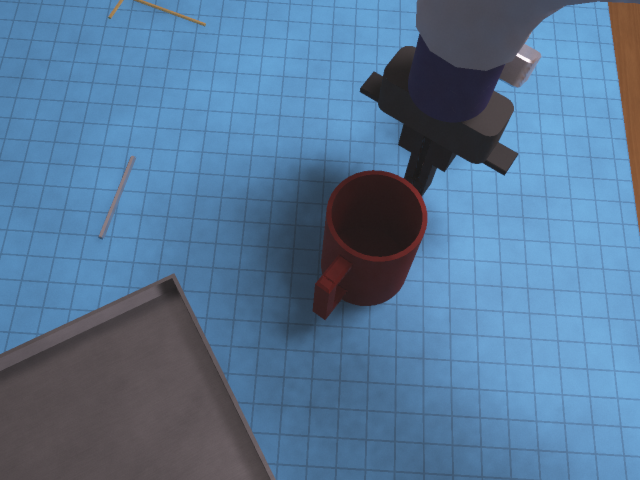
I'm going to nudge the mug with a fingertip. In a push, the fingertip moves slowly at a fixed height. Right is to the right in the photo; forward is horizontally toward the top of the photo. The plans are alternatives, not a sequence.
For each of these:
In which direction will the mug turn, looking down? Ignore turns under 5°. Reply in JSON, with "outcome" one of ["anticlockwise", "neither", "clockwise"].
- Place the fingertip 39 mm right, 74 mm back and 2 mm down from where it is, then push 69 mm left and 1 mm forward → {"outcome": "neither"}
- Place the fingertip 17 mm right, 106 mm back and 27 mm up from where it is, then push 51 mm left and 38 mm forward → {"outcome": "anticlockwise"}
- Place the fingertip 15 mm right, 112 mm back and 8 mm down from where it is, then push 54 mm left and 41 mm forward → {"outcome": "anticlockwise"}
